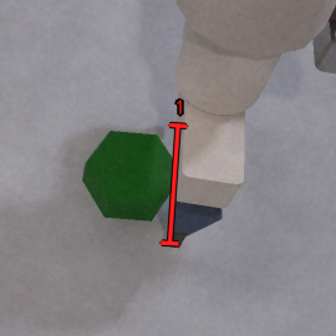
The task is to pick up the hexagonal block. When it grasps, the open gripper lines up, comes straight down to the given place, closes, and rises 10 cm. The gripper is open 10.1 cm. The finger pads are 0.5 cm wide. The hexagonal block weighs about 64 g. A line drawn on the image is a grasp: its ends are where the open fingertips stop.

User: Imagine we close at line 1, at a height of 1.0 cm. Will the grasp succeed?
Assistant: No
